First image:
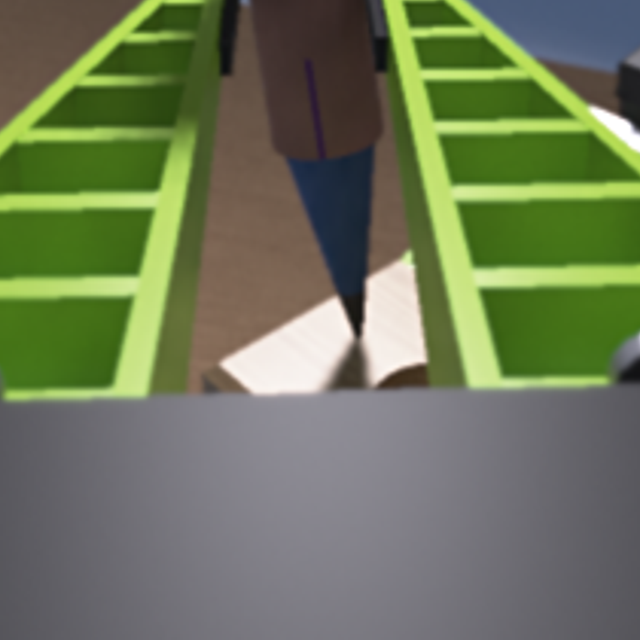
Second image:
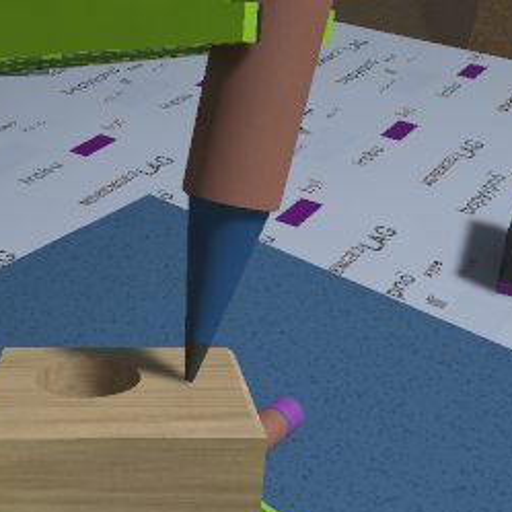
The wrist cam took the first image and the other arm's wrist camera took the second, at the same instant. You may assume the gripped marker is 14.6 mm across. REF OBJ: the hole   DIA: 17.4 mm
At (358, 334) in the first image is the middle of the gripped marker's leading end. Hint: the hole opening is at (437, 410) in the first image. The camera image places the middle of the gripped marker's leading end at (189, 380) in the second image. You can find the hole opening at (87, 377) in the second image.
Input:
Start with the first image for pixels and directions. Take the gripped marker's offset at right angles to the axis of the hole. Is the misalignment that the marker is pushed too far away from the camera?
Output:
Yes
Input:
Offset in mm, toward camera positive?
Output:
-13 mm
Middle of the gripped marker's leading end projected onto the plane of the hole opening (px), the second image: (189, 382)
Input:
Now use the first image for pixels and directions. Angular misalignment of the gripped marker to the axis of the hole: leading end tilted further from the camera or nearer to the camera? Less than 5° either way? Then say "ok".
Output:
Nearer
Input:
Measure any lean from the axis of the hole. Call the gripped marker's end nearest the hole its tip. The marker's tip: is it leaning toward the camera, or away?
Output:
toward
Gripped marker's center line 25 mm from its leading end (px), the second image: (225, 222)
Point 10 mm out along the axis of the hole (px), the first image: (439, 341)
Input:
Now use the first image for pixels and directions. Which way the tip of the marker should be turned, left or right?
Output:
It should be turned to the left.
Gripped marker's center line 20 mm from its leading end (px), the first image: (337, 195)
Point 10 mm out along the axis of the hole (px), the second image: (86, 317)
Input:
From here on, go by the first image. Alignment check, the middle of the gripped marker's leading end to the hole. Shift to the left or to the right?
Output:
Right
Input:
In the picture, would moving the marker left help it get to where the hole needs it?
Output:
No
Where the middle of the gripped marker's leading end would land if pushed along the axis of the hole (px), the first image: (358, 336)
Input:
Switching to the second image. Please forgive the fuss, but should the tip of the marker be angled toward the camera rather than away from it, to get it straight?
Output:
No
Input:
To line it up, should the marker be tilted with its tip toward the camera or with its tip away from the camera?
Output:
Tilt it 2° with its tip away from the camera.
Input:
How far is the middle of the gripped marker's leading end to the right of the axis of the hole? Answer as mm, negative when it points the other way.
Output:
16
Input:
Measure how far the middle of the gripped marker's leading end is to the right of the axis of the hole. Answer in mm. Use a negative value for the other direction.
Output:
16
